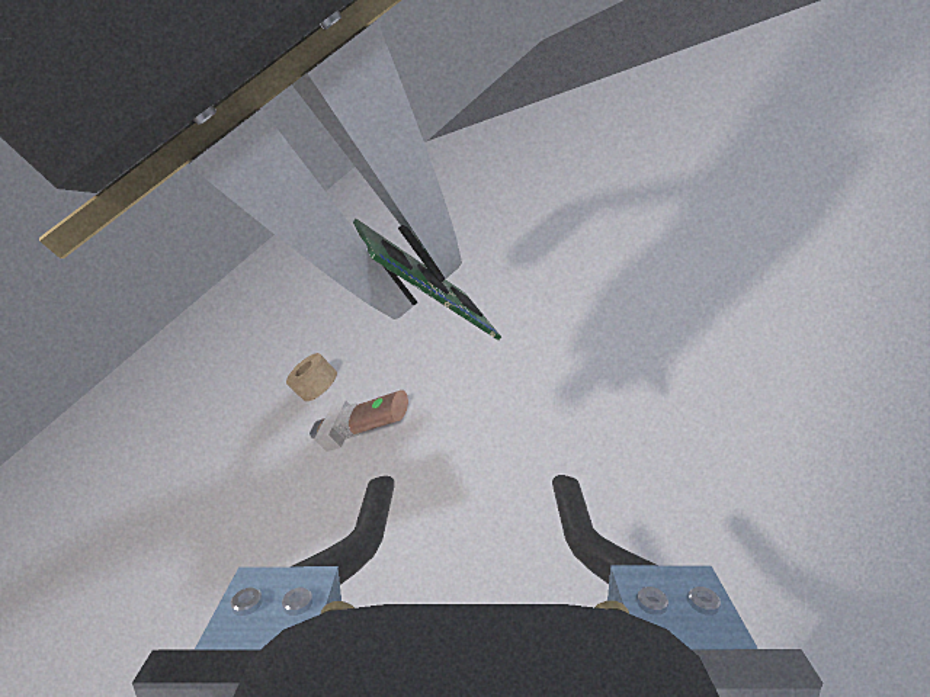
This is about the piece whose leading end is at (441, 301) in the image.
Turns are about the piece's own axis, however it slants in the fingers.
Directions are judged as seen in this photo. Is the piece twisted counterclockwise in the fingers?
Yes
